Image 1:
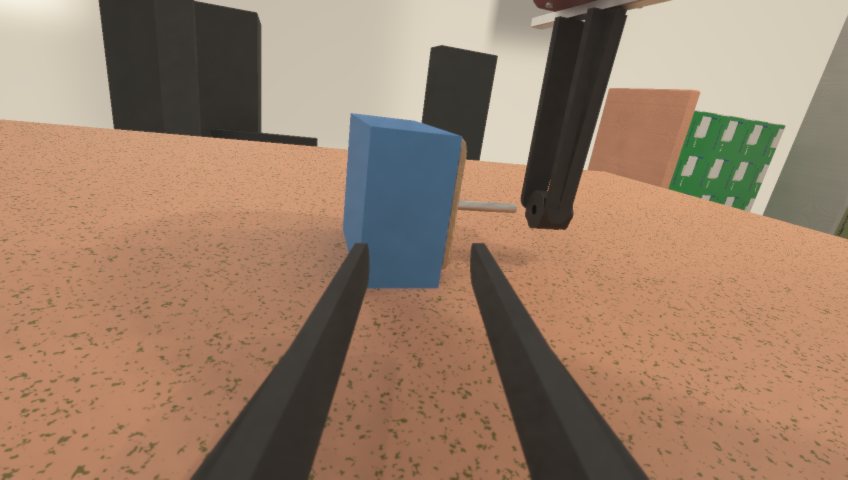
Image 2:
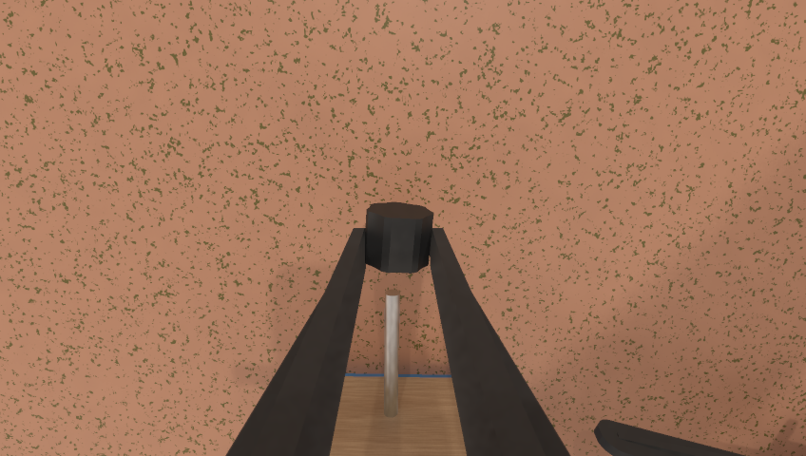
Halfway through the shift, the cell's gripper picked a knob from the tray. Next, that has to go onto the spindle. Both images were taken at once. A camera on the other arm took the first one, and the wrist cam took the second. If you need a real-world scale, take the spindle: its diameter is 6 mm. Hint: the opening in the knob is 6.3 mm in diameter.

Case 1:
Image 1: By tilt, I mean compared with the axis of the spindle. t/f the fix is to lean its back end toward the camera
false
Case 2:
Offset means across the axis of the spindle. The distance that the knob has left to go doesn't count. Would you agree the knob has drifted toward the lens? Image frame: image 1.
Yes
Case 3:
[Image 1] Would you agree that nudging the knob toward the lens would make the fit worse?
Yes
